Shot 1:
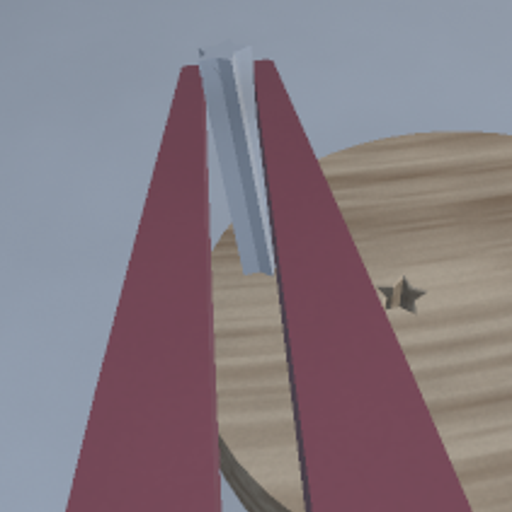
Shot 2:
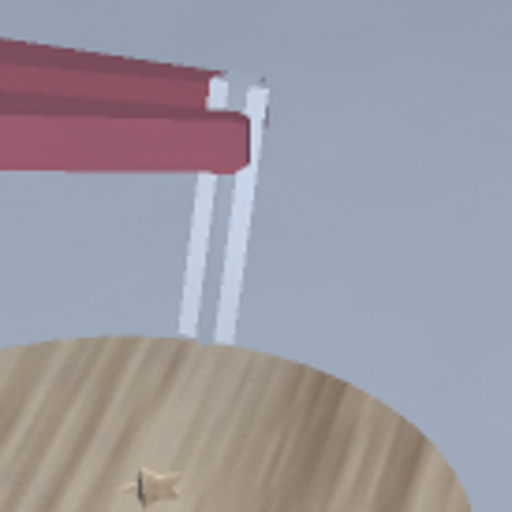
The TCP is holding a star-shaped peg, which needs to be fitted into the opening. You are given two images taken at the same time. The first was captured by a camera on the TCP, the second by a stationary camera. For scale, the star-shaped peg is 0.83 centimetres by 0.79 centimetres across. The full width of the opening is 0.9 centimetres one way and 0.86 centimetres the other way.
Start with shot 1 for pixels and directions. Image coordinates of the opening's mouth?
(400, 295)
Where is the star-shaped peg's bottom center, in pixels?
(263, 262)
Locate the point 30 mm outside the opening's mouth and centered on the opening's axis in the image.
(415, 173)
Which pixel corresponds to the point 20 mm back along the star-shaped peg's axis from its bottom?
(244, 168)
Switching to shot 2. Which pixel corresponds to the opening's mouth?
(153, 486)
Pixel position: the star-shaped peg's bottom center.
(207, 334)
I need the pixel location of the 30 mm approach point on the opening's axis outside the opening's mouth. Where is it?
(141, 308)
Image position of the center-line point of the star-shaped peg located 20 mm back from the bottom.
(223, 213)
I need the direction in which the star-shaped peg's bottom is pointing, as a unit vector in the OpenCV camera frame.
[-0.12, 0.88, 0.46]
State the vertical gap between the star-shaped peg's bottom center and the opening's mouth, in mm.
10.5
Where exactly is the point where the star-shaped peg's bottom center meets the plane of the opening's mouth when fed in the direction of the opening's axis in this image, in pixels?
(210, 393)
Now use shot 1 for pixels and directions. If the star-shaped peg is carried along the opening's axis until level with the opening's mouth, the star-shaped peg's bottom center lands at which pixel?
(265, 300)
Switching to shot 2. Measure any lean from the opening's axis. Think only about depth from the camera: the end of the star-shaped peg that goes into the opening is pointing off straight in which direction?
Toward the camera
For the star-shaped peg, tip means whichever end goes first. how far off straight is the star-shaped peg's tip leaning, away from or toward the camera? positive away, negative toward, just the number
-4°
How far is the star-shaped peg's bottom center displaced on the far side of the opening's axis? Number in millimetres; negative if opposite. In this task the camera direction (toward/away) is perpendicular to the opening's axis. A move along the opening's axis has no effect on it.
22.9
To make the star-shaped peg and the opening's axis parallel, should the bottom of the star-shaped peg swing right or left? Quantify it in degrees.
9° right
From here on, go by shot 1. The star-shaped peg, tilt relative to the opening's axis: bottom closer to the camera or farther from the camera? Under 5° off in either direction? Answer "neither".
Closer
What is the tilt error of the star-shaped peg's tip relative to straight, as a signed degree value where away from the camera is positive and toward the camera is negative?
-7°
